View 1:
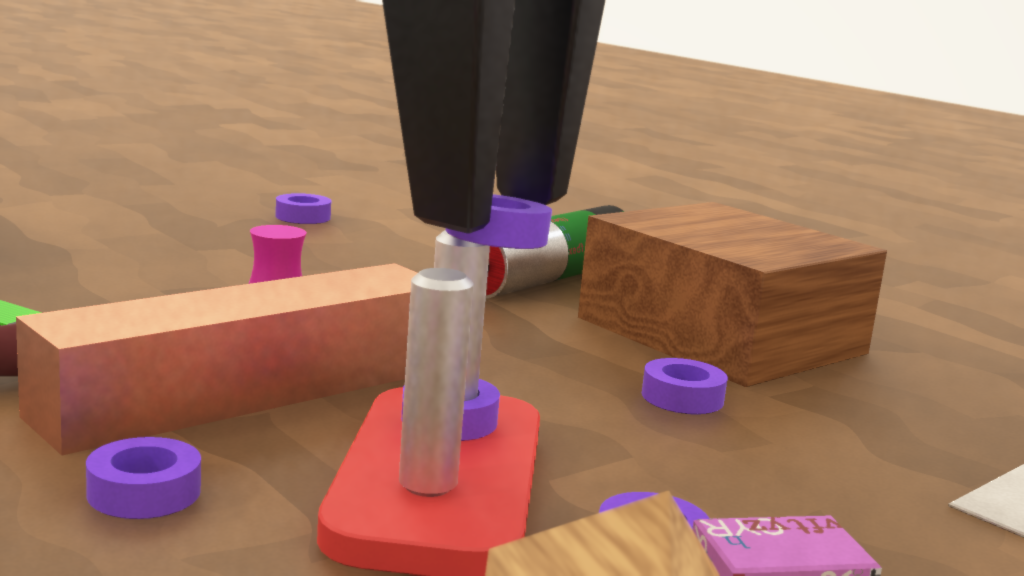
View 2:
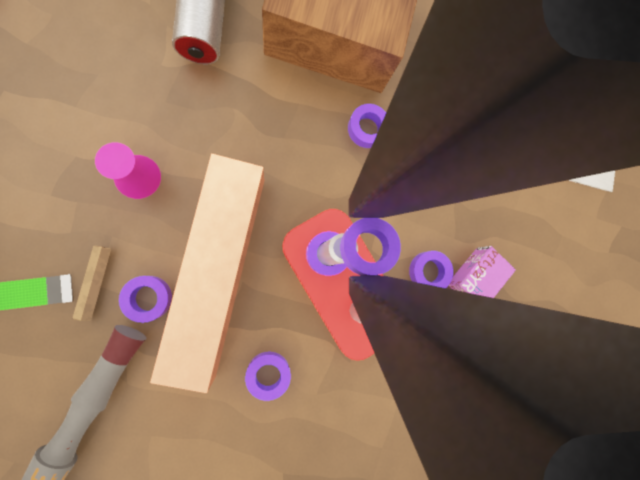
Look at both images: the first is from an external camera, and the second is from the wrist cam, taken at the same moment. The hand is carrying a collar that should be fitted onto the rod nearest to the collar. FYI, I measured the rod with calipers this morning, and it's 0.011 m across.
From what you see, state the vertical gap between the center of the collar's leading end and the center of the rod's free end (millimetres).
1.0 mm
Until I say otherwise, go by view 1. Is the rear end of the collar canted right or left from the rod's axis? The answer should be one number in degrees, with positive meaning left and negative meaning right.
-3.1
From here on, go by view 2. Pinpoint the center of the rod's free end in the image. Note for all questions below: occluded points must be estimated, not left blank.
(344, 247)
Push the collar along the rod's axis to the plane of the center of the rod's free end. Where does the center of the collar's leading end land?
(366, 248)
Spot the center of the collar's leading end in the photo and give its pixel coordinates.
(367, 248)
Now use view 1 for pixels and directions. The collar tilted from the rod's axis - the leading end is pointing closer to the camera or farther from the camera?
Closer
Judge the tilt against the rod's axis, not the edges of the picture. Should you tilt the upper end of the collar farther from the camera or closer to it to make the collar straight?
closer
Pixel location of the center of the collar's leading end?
(496, 237)
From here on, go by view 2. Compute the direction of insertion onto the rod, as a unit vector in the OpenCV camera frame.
[-0.14, 0.08, 0.99]
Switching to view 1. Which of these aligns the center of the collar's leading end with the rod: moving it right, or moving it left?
Left
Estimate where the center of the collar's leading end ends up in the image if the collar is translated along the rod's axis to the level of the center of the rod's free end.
(495, 242)
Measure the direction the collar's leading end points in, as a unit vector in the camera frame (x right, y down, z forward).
[-0.14, 0.97, 0.22]
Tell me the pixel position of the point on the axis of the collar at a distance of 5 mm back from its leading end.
(499, 212)
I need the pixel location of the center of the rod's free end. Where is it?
(463, 233)
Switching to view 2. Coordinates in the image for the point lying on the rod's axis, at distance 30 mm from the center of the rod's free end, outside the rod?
(365, 240)
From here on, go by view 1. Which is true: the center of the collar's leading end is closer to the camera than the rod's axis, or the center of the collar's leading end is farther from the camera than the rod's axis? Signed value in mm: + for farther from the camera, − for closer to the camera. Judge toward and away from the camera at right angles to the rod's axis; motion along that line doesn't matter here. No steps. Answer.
-5.1
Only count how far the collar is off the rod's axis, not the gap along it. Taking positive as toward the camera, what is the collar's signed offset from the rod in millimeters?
+5.1 mm
